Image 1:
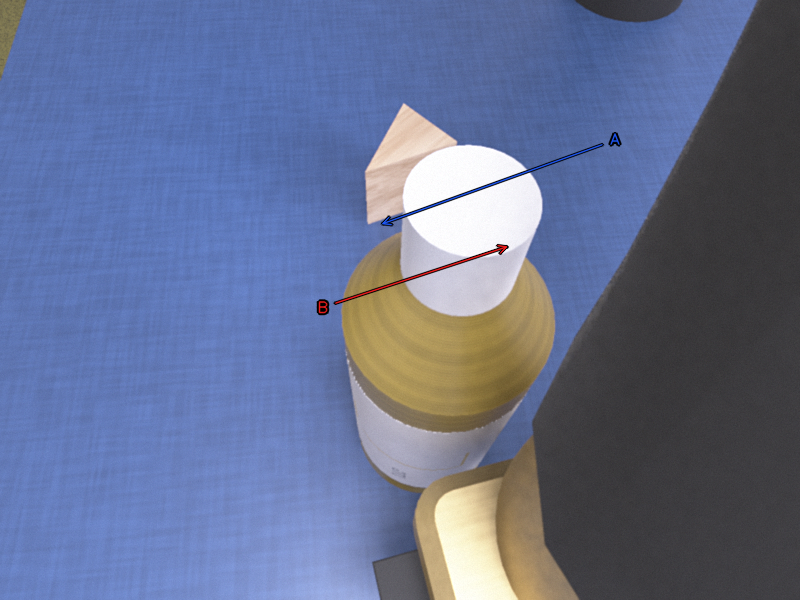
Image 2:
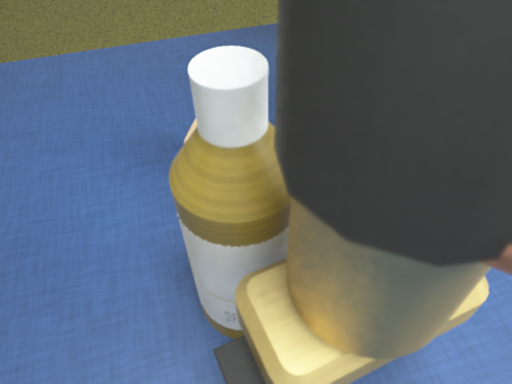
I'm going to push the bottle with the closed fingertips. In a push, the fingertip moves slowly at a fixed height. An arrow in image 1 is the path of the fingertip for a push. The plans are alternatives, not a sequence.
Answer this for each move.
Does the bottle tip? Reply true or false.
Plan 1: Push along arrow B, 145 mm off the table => true
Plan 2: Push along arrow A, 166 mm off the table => true
